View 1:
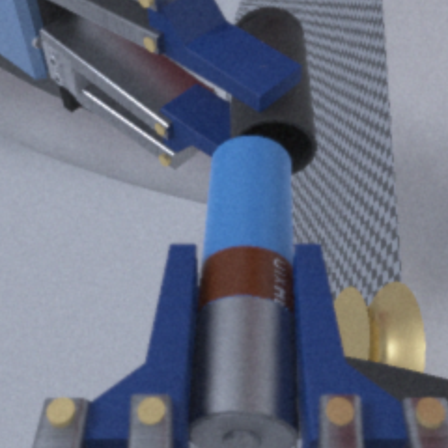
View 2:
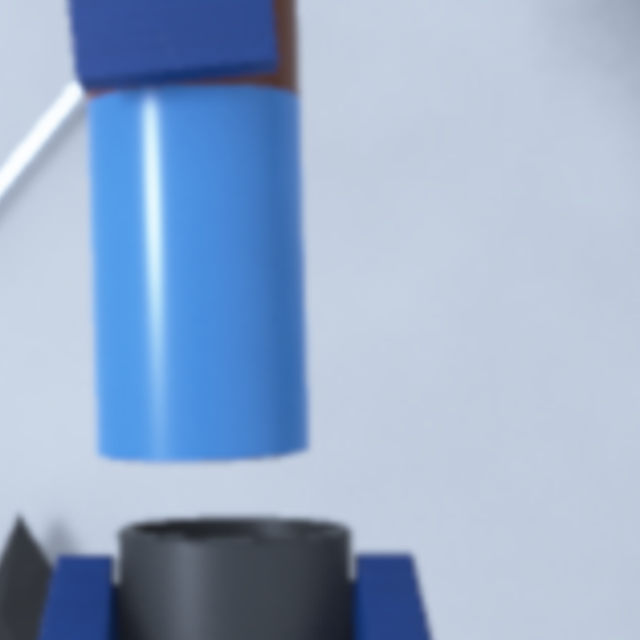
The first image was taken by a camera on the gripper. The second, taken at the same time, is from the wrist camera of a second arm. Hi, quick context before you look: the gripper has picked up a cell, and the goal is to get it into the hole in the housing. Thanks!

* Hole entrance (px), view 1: (273, 150)
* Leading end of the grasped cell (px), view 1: (251, 163)
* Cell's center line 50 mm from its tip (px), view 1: (245, 338)
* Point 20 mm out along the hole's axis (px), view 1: (276, 207)
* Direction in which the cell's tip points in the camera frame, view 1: [0.04, -0.67, 0.74]
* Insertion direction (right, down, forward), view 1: [0.00, -0.69, 0.73]
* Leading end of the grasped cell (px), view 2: (203, 454)
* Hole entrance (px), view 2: (234, 526)
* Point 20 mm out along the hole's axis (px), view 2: (233, 331)
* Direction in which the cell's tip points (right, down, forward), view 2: [0.03, 1.00, 0.00]
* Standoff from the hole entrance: 8 mm
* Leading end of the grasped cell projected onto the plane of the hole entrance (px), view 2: (203, 533)
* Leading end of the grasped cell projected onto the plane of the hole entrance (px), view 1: (250, 142)

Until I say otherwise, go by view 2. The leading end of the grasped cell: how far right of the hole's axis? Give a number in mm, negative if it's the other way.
-3

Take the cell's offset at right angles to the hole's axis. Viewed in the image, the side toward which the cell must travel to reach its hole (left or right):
Right

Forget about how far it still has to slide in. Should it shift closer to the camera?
No

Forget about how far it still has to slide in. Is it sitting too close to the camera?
Yes

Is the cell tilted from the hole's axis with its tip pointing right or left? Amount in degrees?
Right, 1 deg

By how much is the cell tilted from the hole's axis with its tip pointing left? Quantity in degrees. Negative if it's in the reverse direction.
-1

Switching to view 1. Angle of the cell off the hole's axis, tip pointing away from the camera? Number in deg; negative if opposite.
+1

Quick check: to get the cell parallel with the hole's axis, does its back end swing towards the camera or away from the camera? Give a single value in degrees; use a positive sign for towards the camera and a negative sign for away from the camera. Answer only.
-1

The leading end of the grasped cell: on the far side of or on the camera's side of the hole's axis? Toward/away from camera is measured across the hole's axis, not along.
Camera's side

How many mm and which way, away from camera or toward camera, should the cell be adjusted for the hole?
3 mm away from the camera.
